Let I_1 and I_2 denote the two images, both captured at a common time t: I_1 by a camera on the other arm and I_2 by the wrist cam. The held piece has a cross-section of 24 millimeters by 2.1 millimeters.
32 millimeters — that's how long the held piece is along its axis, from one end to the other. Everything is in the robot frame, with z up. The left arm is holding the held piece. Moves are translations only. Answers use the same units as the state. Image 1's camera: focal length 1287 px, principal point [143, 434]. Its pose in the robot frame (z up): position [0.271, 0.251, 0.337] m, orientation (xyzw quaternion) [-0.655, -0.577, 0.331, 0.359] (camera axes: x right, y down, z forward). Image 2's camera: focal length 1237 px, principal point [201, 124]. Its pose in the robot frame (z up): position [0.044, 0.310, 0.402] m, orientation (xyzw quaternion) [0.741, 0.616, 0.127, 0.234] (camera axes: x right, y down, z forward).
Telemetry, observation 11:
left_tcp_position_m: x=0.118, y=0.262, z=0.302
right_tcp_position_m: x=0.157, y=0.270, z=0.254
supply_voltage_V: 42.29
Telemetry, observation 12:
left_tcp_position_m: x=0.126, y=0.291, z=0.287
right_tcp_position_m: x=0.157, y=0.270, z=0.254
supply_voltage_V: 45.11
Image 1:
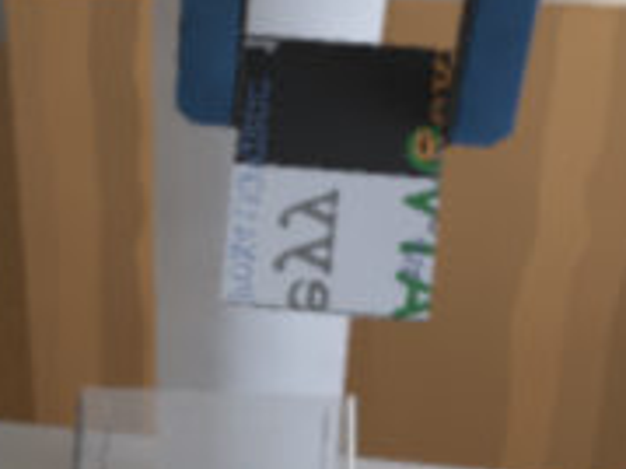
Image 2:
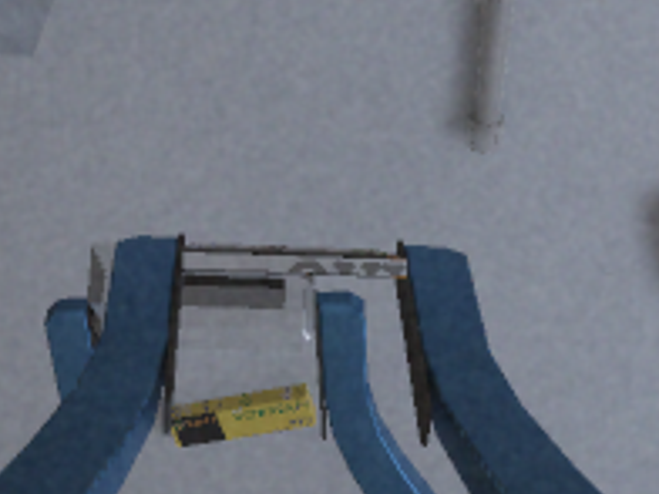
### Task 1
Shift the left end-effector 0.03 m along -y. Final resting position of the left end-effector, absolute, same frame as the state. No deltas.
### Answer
x=0.126, y=0.261, z=0.287
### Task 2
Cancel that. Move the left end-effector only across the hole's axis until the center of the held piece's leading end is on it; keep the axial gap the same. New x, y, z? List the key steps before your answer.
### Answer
Now at x=0.126, y=0.291, z=0.287
Move by x=-0.002, y=-0.012, z=0.000
x: 0.126 - 0.002 = 0.124
y: 0.291 - 0.012 = 0.279
z: 0.287 + 0.000 = 0.287
=> x=0.124, y=0.279, z=0.287
